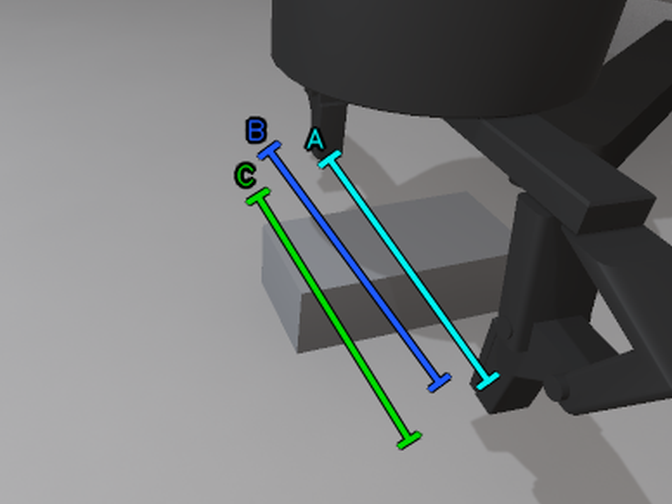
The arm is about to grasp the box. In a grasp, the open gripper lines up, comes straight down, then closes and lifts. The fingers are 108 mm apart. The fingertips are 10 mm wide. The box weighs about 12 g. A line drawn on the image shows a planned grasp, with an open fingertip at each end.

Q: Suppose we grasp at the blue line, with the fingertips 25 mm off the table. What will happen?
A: The fingers miss it, and close on air.
